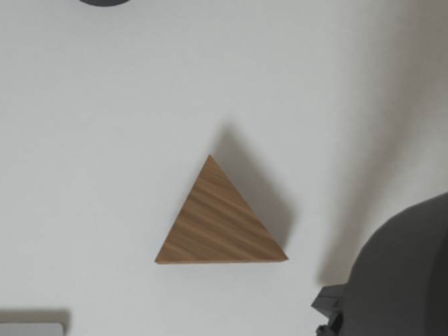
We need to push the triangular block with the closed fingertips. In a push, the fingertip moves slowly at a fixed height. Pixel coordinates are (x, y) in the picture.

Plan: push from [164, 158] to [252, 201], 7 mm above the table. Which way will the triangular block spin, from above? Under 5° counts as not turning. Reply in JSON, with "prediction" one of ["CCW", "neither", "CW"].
{"prediction": "CW"}
